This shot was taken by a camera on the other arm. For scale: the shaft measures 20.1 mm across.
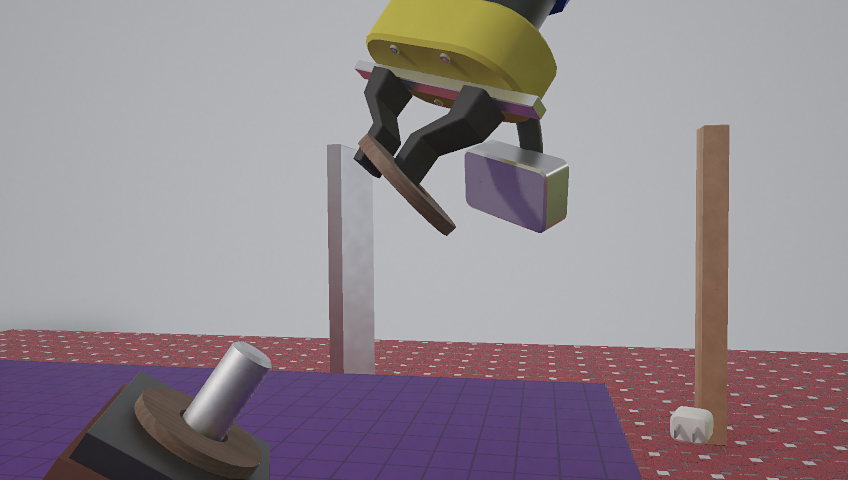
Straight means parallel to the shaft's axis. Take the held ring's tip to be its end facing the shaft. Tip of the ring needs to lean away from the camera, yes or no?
No
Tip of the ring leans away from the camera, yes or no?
Yes
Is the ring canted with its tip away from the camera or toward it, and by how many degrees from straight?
Tip away from the camera, 13.5°
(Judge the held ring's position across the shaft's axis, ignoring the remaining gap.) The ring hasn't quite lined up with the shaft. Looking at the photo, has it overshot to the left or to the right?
It has overshot to the right.
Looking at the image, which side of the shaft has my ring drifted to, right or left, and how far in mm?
Right, 14 mm
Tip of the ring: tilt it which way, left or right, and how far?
11.8° to the right
